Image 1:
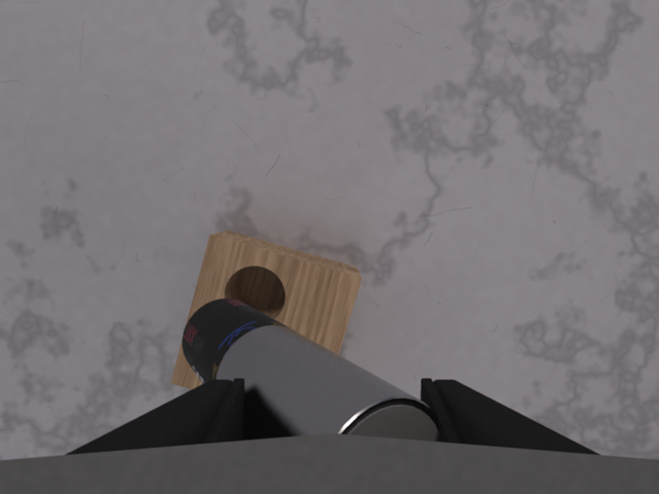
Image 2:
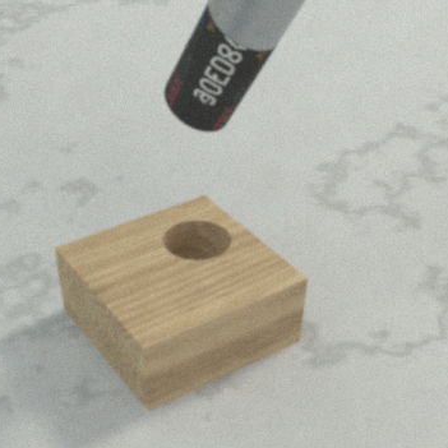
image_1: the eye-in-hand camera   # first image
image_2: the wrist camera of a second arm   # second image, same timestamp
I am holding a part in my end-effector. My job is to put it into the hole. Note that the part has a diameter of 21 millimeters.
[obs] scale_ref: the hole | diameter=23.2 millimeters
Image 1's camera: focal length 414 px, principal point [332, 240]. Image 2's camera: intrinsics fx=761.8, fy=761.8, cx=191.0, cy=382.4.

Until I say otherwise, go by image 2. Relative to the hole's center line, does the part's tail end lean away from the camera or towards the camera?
towards
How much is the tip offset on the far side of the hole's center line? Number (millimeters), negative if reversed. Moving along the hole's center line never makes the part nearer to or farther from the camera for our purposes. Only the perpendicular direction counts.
0
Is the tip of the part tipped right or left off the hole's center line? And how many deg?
left, 24°
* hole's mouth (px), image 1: [254, 296]
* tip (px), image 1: [222, 337]
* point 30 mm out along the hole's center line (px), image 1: [237, 318]
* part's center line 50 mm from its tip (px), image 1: [310, 415]
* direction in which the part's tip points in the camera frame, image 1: [-0.51, -0.05, 0.86]
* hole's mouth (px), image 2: [197, 239]
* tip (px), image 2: [196, 104]
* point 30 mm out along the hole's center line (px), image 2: [197, 158]
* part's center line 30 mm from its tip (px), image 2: [242, 23]
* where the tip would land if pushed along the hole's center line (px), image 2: [196, 239]
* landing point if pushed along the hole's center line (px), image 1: [254, 296]
